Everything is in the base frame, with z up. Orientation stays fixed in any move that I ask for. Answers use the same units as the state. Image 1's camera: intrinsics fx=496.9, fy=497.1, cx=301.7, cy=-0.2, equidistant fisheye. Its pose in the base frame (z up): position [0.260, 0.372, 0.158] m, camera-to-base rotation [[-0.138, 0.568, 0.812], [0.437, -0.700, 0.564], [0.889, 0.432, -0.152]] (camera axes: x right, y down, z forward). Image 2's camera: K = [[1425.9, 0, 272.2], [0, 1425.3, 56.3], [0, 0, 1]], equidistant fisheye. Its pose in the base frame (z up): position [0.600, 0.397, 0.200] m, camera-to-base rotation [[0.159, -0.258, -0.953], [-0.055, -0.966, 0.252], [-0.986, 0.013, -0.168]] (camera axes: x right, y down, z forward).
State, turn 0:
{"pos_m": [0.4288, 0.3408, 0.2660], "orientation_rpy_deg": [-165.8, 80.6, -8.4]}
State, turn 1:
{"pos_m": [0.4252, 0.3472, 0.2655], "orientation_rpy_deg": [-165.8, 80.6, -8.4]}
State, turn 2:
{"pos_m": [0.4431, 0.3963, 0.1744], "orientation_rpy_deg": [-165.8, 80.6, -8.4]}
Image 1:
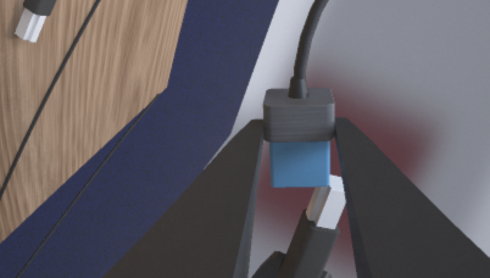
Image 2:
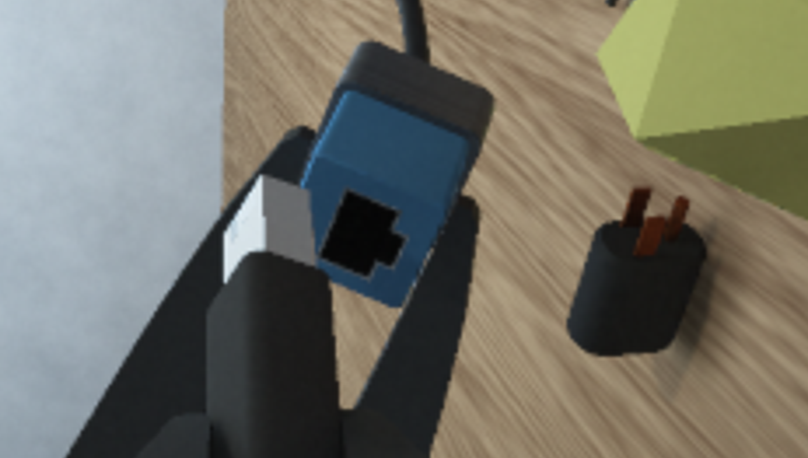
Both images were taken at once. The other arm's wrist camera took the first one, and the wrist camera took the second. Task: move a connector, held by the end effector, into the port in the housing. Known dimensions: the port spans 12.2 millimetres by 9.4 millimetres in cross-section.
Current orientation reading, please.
[-165.8, 80.6, -8.4]
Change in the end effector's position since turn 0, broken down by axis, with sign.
[0.0143, 0.0555, -0.0916]
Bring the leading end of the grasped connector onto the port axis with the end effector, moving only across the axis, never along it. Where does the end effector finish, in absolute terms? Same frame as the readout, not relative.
[0.4451, 0.3911, 0.1638]
